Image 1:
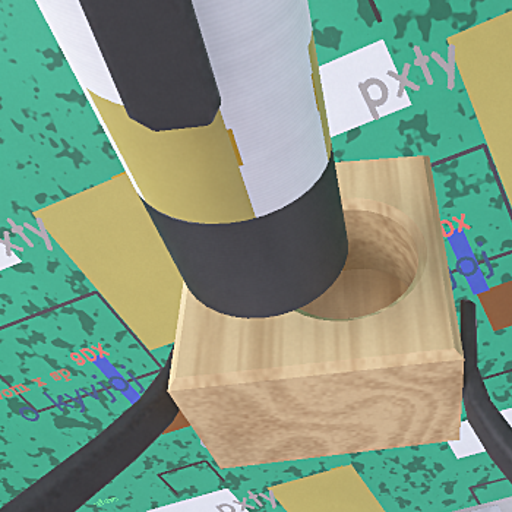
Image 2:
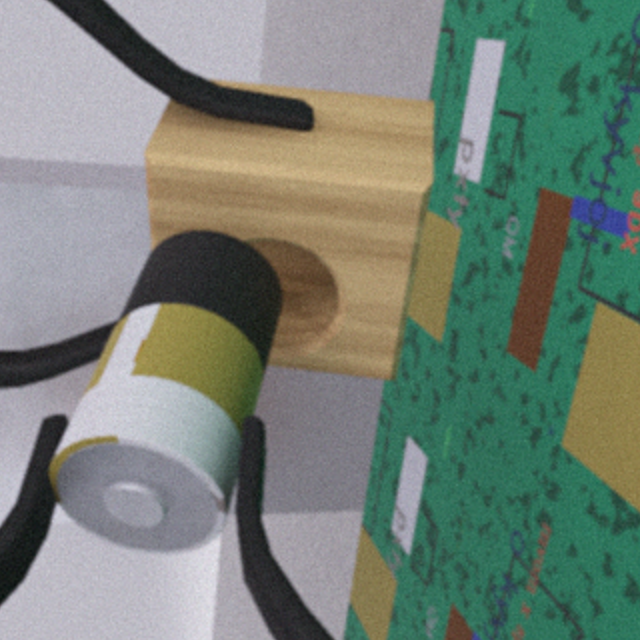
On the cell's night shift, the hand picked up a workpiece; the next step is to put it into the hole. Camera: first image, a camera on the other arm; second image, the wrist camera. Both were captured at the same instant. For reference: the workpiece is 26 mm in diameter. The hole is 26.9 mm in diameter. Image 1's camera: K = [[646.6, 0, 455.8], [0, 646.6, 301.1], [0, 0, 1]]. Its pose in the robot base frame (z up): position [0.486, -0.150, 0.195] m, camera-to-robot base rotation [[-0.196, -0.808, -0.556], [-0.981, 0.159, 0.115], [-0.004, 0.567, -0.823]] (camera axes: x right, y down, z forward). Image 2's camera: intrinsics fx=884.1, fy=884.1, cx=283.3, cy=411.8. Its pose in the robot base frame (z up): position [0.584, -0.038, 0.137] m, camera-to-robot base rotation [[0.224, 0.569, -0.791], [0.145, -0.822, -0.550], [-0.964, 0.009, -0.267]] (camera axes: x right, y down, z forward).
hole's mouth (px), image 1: (345, 254)
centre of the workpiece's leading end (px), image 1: (266, 251)
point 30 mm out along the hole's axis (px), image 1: (322, 121)
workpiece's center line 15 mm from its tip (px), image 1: (243, 183)
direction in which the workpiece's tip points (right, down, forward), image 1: [-0.03, 0.57, 0.82]
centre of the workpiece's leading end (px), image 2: (212, 289)
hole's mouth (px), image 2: (271, 301)
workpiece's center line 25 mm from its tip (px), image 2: (179, 382)
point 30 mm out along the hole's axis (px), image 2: (248, 405)
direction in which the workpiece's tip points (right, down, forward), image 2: [0.16, -0.70, 0.70]
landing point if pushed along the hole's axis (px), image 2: (225, 249)
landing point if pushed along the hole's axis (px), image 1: (282, 300)

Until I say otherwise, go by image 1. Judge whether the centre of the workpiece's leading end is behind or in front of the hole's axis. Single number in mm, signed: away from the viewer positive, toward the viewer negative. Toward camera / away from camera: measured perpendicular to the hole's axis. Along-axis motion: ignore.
-7

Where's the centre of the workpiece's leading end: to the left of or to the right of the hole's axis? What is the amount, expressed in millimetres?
left, 13 mm

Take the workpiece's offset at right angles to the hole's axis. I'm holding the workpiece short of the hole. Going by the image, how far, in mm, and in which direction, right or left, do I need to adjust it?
13 mm, right
